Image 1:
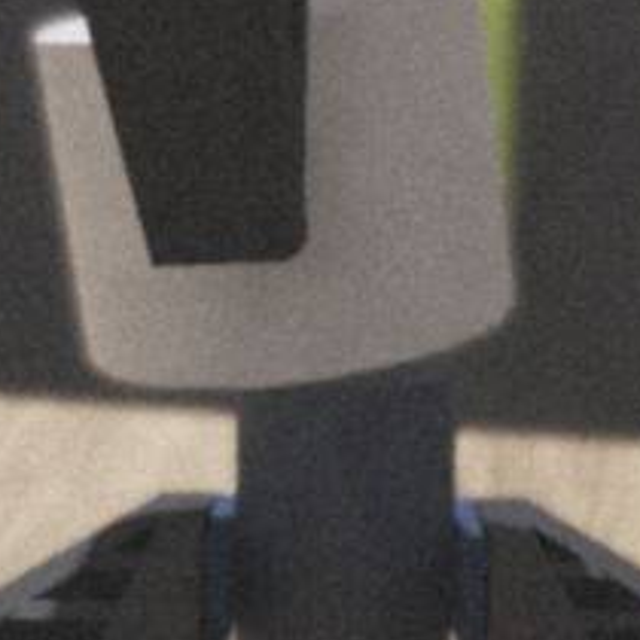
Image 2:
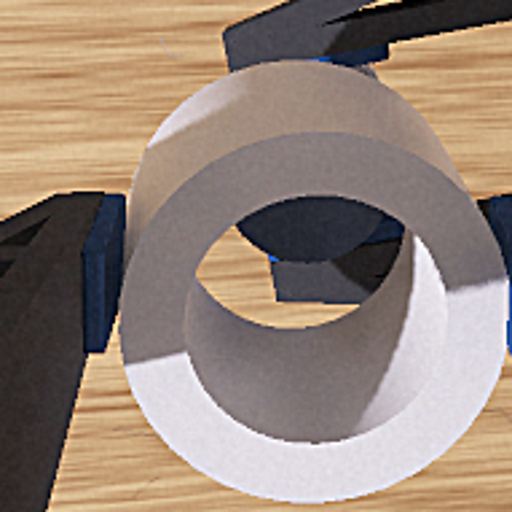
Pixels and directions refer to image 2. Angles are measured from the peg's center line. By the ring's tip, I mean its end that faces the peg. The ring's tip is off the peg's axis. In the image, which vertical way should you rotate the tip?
Down

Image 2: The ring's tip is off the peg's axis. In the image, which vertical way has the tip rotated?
Up

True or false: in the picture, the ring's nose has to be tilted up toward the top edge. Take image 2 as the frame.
False

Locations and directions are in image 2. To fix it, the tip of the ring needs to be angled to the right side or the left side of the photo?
It needs to be angled to the right side.

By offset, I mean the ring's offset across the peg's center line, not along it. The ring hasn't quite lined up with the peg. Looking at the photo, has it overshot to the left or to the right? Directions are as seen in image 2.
It has overshot to the left.

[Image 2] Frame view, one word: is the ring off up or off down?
down
